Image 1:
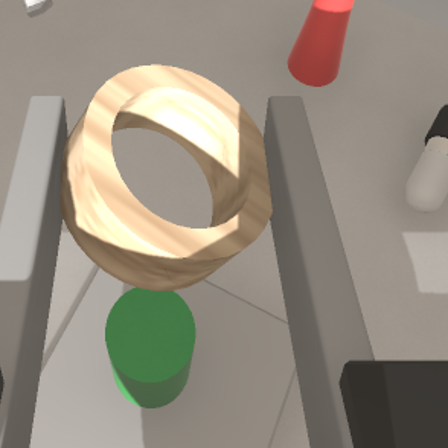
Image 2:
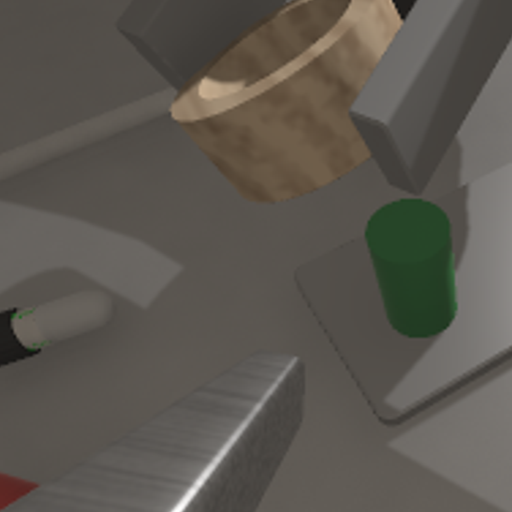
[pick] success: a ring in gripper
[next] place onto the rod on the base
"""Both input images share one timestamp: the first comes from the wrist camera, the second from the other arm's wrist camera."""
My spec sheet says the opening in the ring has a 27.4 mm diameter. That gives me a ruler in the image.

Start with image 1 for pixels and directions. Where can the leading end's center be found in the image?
[149, 190]
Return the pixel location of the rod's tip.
[150, 331]
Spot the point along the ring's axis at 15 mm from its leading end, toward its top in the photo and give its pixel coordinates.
[183, 153]
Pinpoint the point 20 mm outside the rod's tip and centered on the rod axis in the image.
[149, 306]
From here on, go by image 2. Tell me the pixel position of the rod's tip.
[407, 229]
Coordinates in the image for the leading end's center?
[330, 127]
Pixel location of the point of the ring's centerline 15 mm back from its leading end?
[274, 44]
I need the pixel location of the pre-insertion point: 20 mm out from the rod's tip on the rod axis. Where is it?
[396, 165]
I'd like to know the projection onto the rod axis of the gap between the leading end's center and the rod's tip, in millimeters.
40.8 mm
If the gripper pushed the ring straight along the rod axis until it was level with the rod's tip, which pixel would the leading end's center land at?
[371, 274]
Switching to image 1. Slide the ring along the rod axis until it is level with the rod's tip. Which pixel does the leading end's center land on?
[150, 262]
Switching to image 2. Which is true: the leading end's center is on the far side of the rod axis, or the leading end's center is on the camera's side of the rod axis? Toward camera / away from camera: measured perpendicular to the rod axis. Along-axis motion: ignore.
Camera's side
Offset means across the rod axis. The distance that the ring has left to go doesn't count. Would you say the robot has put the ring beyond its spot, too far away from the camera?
No
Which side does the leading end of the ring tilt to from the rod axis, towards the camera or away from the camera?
Towards
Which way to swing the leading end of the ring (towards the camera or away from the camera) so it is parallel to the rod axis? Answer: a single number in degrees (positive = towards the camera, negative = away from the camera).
-15
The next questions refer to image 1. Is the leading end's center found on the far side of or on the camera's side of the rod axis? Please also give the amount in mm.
Far side, 15.3 mm
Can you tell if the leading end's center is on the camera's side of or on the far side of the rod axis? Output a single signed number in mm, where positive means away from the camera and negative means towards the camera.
15.3
